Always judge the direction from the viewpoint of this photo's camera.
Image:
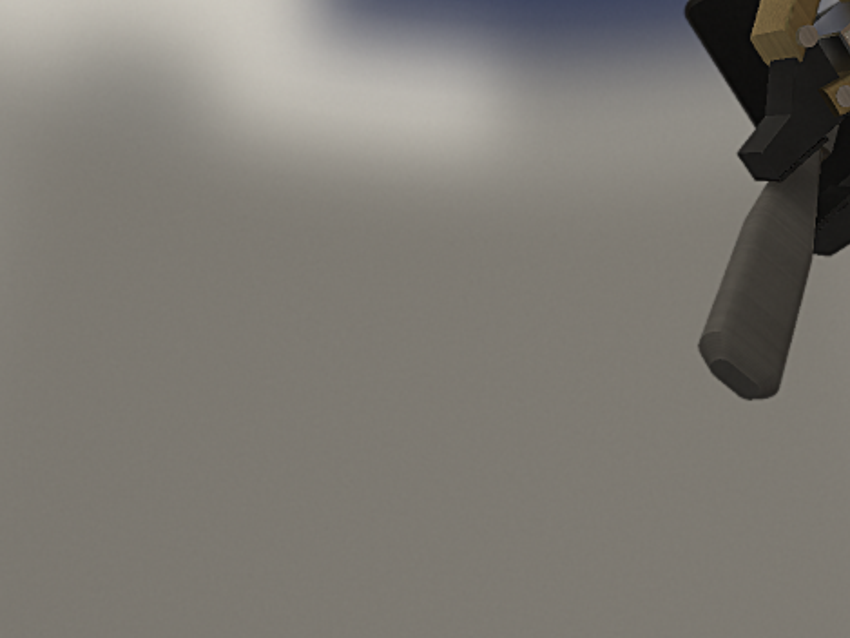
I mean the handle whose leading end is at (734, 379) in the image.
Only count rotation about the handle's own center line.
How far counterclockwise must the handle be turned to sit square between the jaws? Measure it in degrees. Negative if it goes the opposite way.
-16
